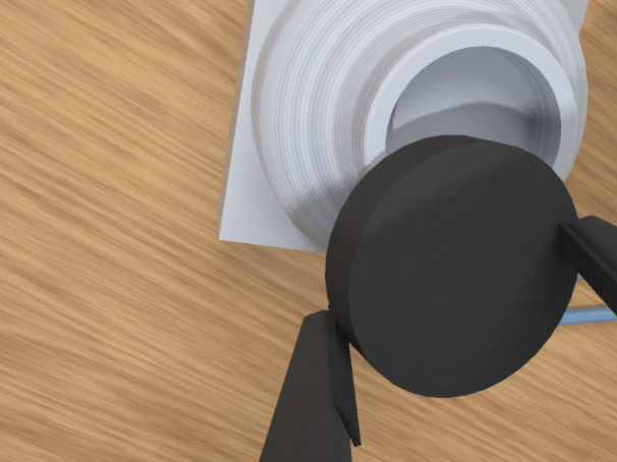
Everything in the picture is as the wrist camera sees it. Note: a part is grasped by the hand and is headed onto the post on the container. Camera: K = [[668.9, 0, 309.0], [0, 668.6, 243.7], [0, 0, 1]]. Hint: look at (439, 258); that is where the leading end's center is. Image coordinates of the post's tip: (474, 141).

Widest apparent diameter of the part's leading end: 247 px
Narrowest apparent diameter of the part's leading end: 204 px
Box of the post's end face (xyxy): [370, 29, 575, 243]
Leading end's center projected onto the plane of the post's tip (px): (431, 250)

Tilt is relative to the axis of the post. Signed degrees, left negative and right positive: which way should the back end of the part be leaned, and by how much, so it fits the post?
-12°

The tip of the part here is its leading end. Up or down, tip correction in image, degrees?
Up 2°

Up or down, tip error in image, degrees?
Down 2°

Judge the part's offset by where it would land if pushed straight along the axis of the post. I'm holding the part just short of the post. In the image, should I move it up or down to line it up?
up

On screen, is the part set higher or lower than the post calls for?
lower

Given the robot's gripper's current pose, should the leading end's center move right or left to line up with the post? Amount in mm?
8.3 mm right

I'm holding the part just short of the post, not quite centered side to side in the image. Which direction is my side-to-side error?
Leftward.
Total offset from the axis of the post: 26.2 mm
